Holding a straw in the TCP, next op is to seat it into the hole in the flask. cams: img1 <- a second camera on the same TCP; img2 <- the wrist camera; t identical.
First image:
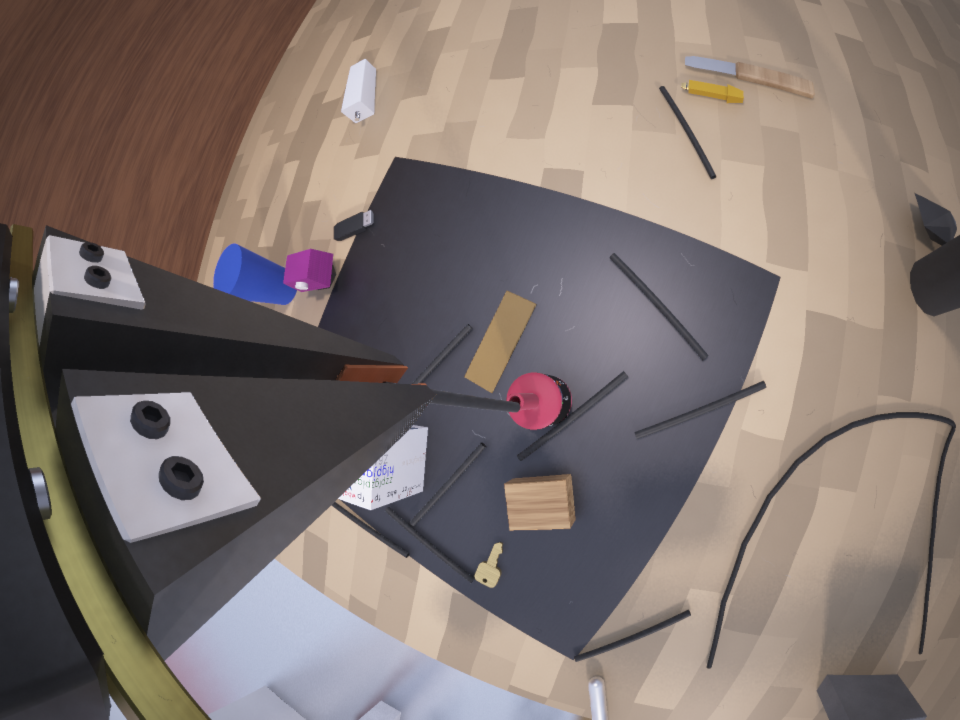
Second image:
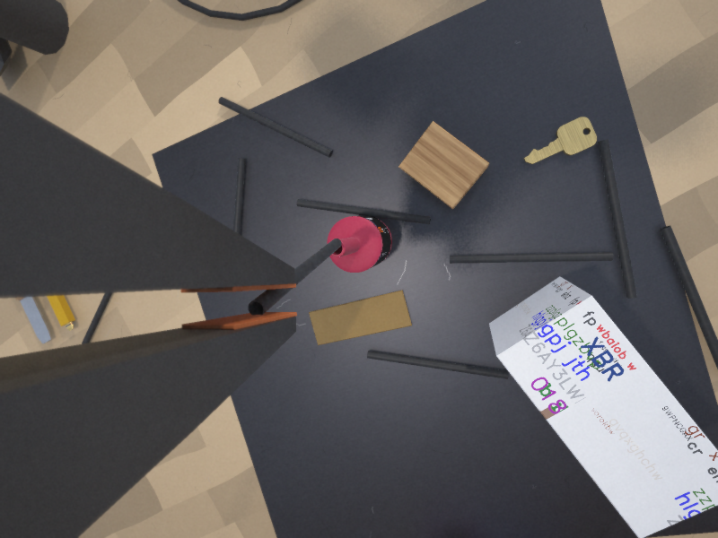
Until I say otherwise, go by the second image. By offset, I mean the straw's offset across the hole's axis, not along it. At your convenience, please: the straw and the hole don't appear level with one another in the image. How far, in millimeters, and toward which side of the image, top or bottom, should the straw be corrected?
Toward the bottom, 3 mm
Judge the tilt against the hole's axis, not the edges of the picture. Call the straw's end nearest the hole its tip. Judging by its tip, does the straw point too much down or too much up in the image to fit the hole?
up
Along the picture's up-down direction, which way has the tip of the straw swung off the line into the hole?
Upward
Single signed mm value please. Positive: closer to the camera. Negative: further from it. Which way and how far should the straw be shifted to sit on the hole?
-2
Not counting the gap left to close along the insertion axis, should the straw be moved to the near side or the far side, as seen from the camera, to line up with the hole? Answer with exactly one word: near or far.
far
